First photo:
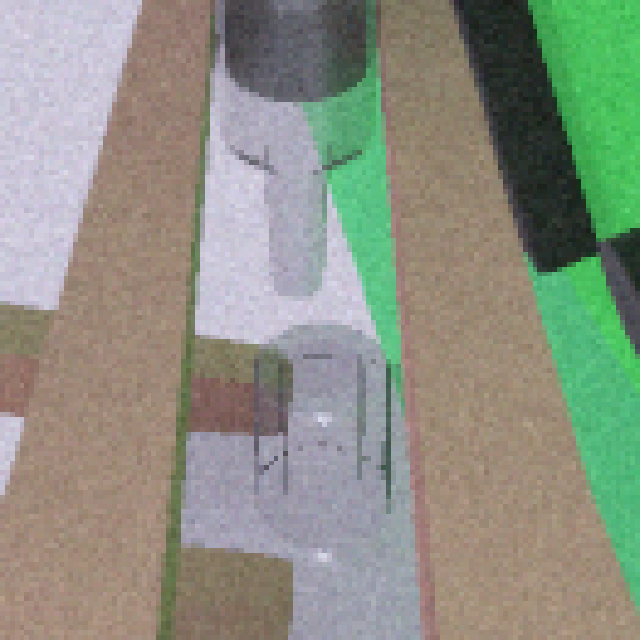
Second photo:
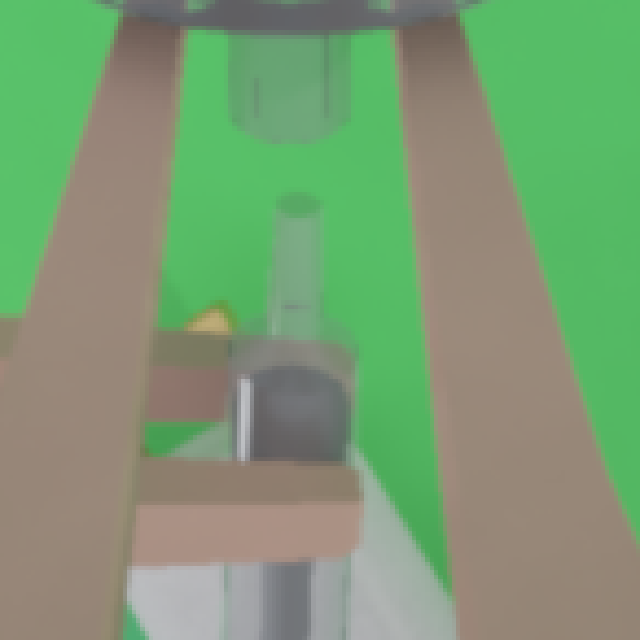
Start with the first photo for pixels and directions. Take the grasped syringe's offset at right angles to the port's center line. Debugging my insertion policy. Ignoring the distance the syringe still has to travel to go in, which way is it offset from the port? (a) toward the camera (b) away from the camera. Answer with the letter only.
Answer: b

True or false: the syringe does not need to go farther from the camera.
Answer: True

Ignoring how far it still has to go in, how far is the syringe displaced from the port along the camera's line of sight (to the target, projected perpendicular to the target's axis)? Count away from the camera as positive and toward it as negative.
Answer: +0.8 mm

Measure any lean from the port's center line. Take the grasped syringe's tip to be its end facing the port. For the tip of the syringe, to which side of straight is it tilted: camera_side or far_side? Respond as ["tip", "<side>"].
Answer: ["tip", "far_side"]

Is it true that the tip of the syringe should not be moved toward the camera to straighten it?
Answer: No

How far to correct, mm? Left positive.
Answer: -2.1 mm

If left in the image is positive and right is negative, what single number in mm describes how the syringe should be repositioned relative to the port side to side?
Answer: -2.1 mm
